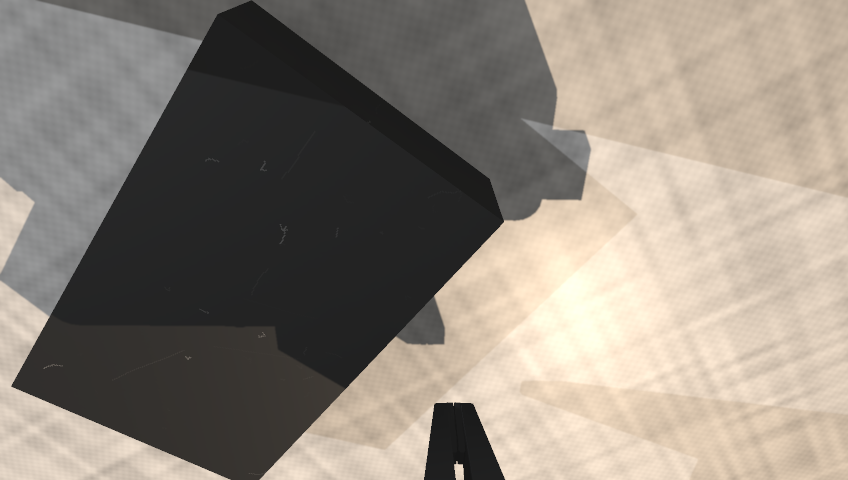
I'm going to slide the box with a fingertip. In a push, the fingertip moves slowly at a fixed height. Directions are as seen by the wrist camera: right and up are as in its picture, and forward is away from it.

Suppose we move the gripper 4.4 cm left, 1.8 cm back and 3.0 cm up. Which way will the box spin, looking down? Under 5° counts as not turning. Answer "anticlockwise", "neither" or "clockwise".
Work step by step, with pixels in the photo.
The push goes from [452, 408] to [245, 291].
In the photo, it goes mostly left.
The center of mass is at [251, 282]. Projected to the push's height, it's at [246, 293].
The push's line passes through the center of mass.
Pushing left, through the center of mass, slides it with almost no turn.
Answer: neither
